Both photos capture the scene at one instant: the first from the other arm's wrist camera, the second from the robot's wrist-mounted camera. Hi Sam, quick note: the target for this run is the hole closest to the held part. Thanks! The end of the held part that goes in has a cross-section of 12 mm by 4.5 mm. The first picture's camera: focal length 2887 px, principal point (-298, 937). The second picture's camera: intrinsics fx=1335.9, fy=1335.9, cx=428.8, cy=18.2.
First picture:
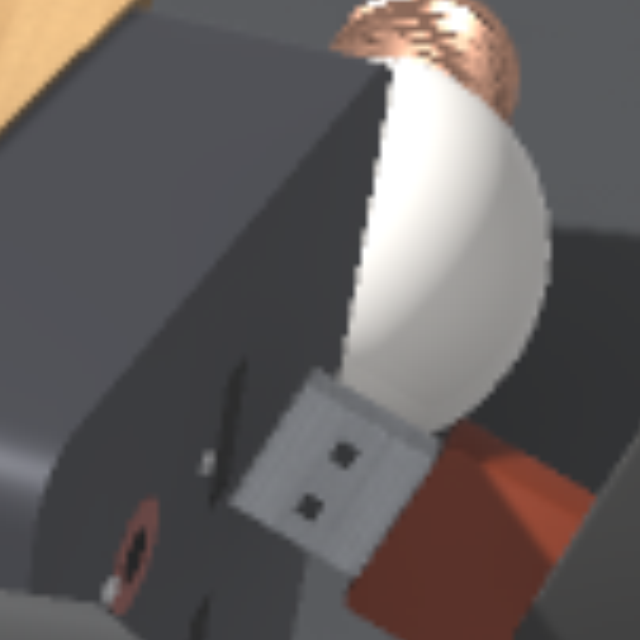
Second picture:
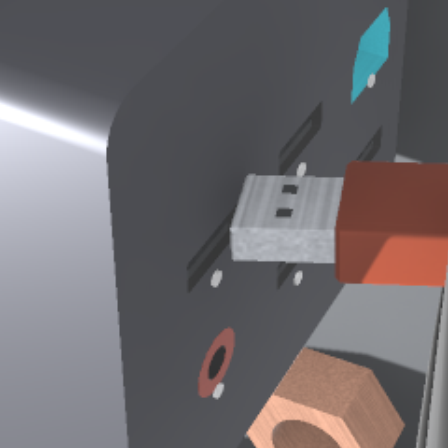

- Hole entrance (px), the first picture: (228, 433)
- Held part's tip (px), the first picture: (270, 435)
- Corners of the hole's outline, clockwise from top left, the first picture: (249, 351), (228, 485), (207, 513), (227, 378)
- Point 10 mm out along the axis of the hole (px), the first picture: (348, 465)
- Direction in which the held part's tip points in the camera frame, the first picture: [-0.85, -0.52, 0.05]
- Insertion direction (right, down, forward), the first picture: [-0.88, -0.32, 0.35]
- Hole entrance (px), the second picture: (214, 246)
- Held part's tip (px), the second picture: (239, 216)
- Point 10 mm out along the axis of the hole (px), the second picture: (290, 274)
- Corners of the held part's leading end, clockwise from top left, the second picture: (246, 173), (247, 205), (231, 261), (229, 227)
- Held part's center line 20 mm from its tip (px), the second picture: (409, 221)
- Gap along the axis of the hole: 2.3 mm
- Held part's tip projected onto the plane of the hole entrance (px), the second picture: (221, 209)
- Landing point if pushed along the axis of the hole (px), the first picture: (243, 427)
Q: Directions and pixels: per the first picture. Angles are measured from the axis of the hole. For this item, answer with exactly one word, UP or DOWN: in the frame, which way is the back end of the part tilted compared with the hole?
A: DOWN
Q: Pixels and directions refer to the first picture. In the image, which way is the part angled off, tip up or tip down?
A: Tip up
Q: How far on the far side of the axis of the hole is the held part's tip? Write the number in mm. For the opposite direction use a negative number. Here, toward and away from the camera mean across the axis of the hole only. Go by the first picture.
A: +4.6
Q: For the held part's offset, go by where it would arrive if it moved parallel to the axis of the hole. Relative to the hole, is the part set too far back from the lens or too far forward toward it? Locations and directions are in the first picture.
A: Too far back from the lens, 4.6 mm.
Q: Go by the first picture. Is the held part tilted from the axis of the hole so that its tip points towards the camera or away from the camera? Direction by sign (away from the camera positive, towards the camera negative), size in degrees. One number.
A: -14
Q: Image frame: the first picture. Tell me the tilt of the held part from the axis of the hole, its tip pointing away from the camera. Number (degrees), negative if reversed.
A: -14
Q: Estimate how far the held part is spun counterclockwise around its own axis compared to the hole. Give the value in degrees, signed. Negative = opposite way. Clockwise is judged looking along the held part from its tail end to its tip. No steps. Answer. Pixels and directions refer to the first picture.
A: -10
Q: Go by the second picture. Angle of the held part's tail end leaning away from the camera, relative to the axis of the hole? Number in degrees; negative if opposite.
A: +11
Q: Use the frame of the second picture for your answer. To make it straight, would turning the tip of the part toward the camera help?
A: No
